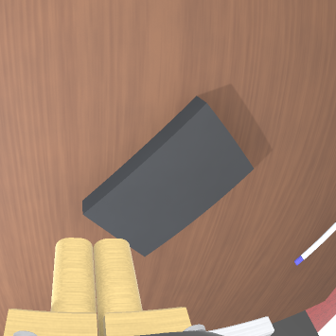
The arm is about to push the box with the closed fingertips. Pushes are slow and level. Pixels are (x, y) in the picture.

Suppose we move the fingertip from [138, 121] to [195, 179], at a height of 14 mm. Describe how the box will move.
It slides, and turns clockwise by about 35° (seen from above).
